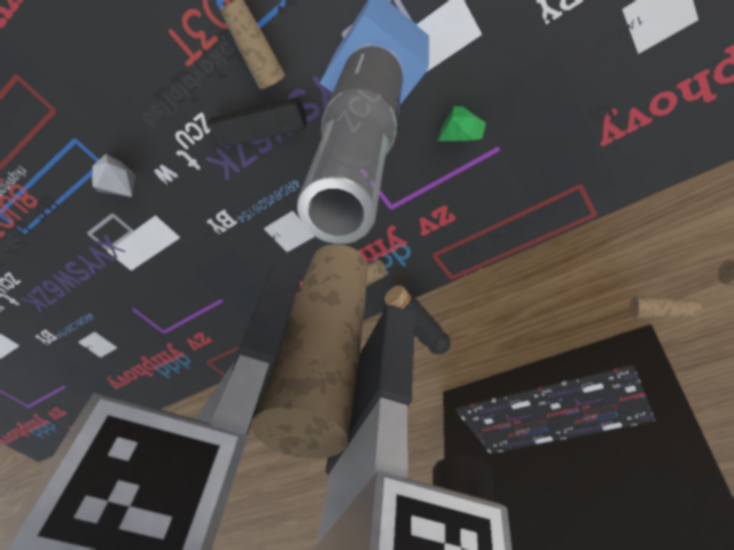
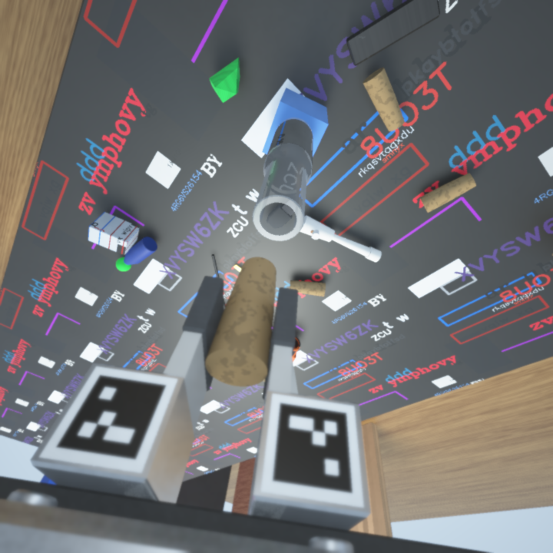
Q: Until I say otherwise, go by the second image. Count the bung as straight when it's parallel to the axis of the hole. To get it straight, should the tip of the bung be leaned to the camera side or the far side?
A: Lean it 3° to the camera side.

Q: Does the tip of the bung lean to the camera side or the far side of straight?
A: It leans to the far side, by 3°.

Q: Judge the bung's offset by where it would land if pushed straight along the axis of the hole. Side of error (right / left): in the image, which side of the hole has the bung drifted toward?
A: Left

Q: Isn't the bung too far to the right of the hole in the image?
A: No

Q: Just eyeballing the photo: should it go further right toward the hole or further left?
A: It should go further right.

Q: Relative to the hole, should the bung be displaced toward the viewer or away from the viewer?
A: Toward the viewer
